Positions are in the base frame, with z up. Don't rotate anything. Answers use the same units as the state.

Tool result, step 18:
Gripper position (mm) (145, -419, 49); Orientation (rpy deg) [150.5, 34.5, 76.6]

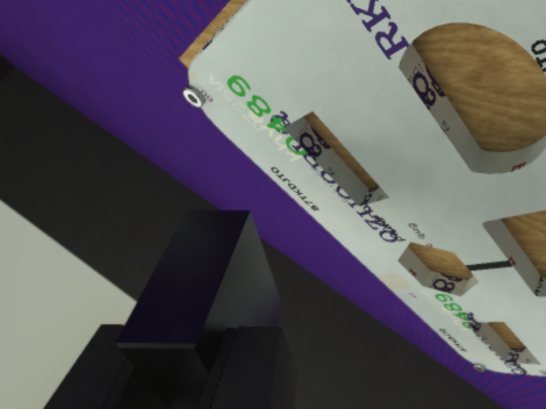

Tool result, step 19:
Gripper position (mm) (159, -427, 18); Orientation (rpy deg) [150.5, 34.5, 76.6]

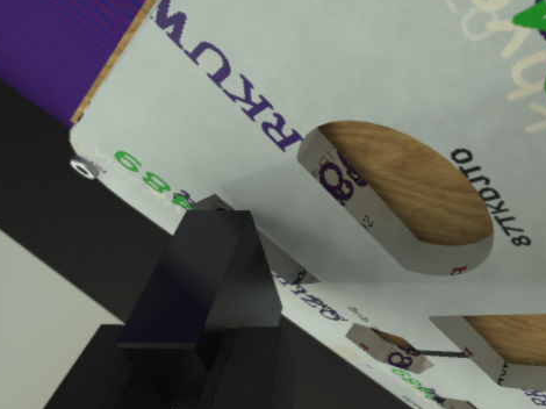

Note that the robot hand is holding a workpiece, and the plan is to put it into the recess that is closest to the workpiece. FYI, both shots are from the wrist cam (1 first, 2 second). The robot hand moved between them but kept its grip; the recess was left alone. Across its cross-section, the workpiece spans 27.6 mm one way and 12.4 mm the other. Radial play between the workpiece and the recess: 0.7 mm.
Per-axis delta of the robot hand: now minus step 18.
(14, -8, -31)

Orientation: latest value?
[150.5, 34.5, 76.6]
